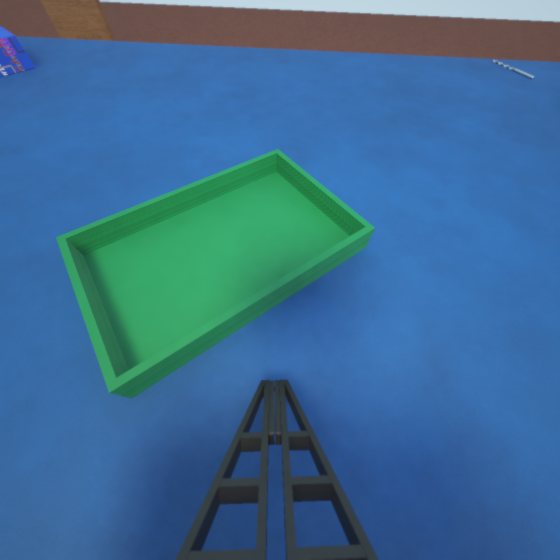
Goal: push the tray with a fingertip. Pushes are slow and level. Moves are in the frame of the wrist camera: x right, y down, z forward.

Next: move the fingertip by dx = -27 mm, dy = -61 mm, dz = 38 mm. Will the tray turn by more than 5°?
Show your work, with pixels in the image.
The push goes from (274, 384) to (230, 255).
In the image, it goes mostly up.
The center of mass is at (224, 247).
The push's line passes through the center of mass.
Pushing up, through the center of mass, slides it with almost no turn.
Answer: No
